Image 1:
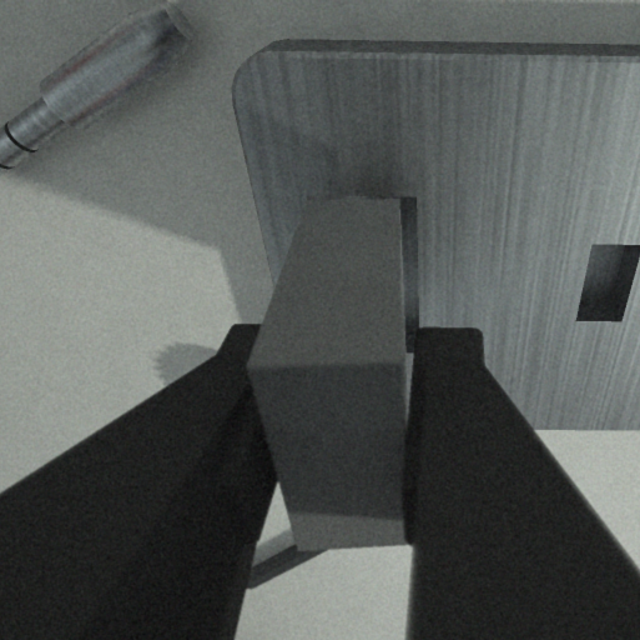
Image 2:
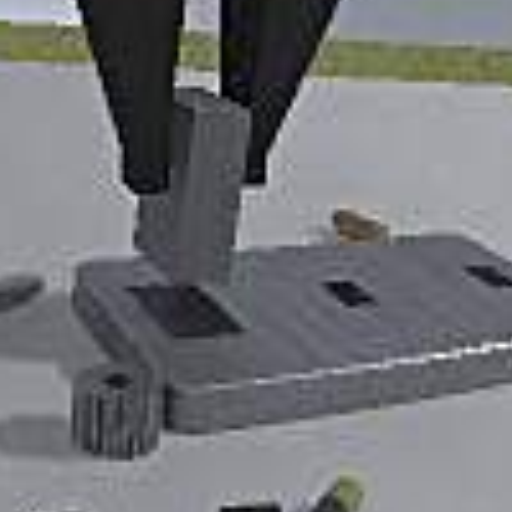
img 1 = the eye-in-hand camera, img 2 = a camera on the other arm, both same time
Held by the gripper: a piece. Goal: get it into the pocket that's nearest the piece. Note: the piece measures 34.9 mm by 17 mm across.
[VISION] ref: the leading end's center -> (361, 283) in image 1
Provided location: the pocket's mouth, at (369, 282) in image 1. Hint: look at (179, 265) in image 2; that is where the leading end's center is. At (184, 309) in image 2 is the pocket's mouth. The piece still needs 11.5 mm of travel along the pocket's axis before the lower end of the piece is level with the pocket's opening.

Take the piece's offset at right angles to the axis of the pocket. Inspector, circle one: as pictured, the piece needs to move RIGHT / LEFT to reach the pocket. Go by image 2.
Right

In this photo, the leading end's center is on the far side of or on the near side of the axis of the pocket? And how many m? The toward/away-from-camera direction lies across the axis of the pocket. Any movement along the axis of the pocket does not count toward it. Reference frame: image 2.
0.006 m to the far side

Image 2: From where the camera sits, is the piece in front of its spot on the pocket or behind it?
behind

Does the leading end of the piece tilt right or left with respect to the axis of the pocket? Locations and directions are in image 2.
left

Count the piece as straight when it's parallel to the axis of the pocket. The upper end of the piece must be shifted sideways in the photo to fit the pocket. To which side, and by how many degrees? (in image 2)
Left, 2.9°

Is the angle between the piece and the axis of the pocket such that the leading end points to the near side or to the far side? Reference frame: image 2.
near side

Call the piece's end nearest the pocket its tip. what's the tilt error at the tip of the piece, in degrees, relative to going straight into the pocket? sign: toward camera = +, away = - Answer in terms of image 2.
+3.1°
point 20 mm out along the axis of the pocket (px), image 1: (359, 333)
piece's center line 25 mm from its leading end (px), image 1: (354, 355)
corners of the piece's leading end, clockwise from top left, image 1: (306, 199), (399, 198), (405, 351), (330, 353)
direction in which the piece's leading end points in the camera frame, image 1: [-0.07, -0.62, 0.78]
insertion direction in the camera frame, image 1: [-0.01, -0.65, 0.76]
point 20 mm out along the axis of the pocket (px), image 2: (188, 245)
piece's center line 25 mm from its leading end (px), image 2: (189, 183)
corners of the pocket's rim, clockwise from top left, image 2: (125, 287), (194, 281), (248, 333), (172, 341)
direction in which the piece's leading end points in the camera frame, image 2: [-0.12, 0.99, 0.11]
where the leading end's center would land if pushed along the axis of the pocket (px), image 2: (176, 301)
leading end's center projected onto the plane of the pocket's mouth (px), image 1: (367, 256)
